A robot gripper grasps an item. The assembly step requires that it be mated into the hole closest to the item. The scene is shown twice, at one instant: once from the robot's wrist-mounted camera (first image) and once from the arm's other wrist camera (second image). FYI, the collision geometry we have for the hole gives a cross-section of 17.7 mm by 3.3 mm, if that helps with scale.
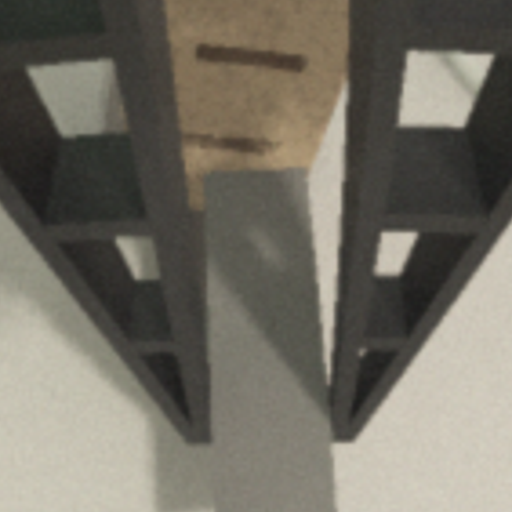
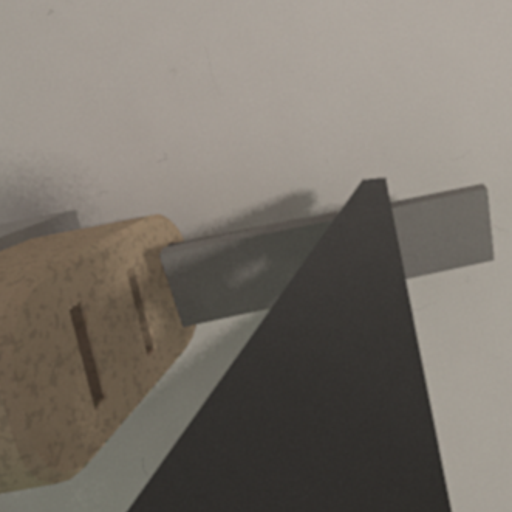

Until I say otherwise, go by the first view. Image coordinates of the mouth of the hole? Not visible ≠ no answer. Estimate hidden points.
[228, 144]
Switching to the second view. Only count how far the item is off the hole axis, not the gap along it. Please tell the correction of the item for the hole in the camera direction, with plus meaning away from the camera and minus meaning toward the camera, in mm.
+2.0 mm
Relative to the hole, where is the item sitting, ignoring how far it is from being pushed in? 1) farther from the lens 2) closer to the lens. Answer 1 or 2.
2
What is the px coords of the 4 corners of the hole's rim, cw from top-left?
[127, 272], [135, 266], [155, 347], [148, 355]
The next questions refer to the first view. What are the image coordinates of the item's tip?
[254, 173]
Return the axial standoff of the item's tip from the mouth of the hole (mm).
7.8
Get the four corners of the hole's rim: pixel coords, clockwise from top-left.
[179, 133], [279, 143], [274, 156], [176, 147]
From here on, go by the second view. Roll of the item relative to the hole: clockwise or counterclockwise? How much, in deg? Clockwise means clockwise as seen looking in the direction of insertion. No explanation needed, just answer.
15° counterclockwise
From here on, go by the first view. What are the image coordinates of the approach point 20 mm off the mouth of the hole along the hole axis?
[239, 228]
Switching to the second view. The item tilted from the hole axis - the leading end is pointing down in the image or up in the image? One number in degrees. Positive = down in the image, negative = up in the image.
1
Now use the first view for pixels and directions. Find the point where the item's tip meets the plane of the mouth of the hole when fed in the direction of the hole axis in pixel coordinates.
[249, 142]
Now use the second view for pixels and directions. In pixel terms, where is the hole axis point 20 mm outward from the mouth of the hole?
[235, 292]
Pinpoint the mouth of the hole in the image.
[141, 310]
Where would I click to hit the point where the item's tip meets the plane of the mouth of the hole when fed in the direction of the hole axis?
[135, 295]
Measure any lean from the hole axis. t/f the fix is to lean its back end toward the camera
true
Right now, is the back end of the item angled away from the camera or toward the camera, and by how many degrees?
Away from the camera, 8 degrees
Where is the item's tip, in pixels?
[172, 288]
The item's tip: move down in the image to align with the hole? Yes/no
Yes
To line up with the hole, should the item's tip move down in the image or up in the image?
Down
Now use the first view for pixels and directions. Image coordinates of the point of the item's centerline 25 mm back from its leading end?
[263, 301]
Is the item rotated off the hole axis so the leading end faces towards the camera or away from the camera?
Towards
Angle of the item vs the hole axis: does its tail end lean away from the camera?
Yes
